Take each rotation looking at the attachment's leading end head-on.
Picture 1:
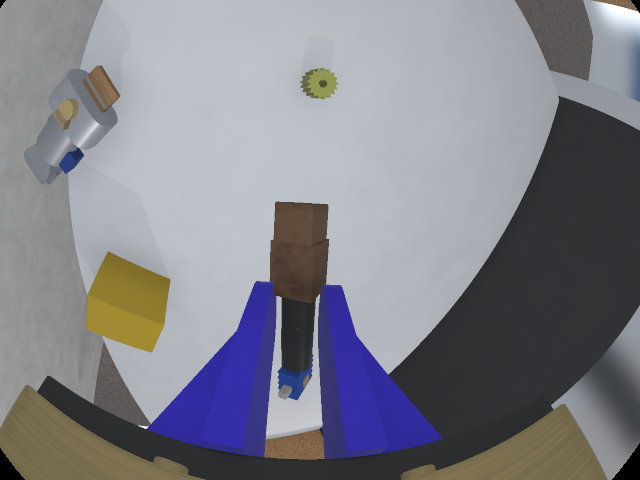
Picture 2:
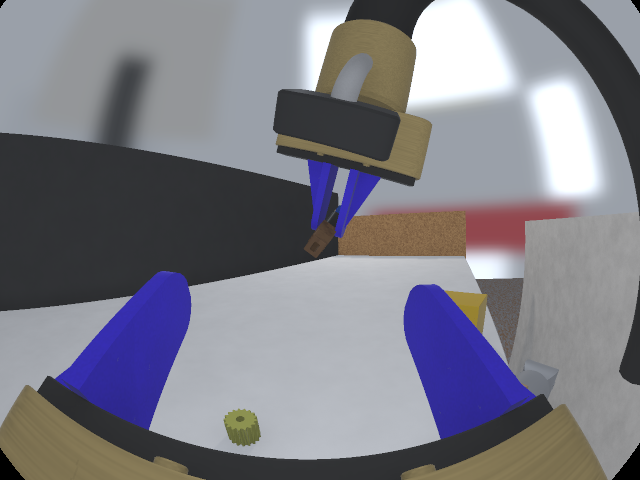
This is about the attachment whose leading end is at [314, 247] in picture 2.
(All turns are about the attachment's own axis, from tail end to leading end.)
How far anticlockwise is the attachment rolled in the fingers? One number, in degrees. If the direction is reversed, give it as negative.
-22
